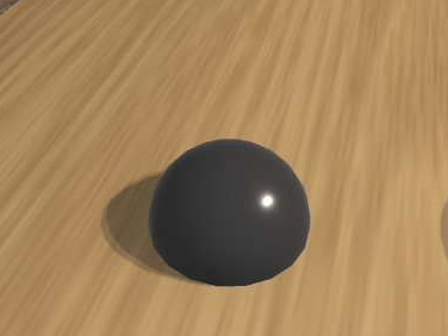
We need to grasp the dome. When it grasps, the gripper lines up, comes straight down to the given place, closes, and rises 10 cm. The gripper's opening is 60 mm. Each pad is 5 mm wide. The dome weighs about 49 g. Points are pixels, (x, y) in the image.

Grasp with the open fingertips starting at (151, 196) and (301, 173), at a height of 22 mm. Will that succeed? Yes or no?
No
